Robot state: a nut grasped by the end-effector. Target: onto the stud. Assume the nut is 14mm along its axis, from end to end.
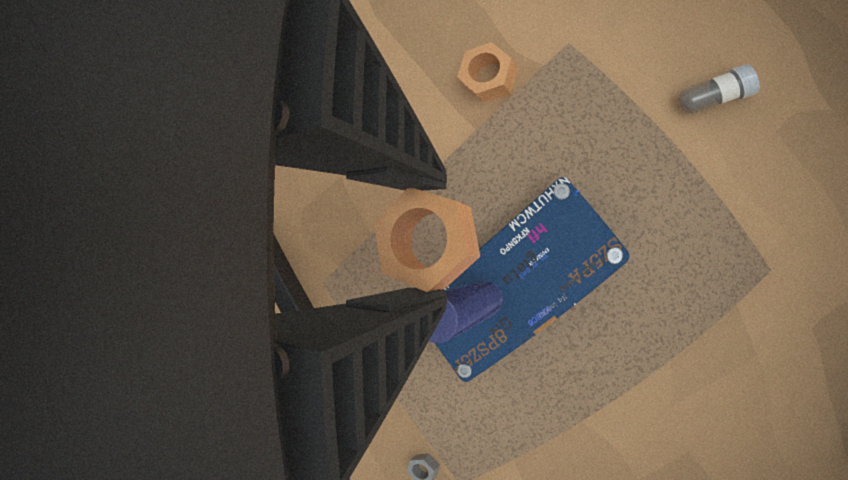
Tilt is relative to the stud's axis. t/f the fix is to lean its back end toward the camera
false
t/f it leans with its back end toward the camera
true
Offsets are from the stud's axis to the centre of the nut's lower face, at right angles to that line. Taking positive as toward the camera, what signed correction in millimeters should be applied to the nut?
-5.8 mm
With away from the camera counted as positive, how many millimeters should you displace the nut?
5.8 mm
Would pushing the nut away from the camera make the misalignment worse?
No
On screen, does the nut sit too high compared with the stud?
Yes
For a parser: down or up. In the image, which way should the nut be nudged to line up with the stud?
down
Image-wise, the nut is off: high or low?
High
